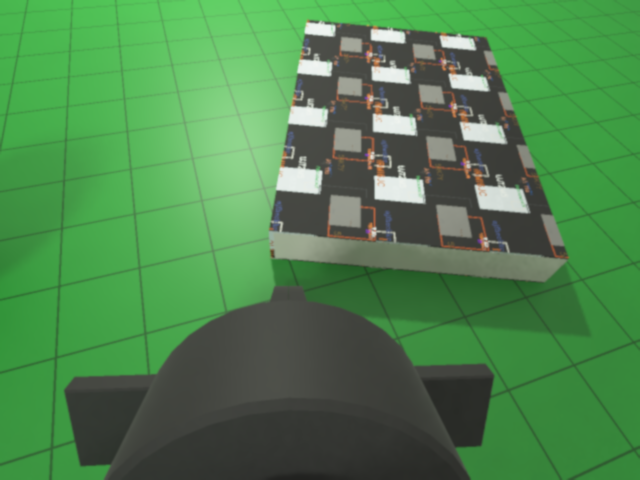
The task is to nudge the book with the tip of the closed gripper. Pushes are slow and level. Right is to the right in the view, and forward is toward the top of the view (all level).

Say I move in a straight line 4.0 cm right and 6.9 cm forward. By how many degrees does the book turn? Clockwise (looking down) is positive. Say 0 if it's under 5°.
0

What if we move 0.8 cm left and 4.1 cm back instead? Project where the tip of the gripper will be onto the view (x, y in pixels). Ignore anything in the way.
[263, 385]

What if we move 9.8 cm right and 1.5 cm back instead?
[511, 330]
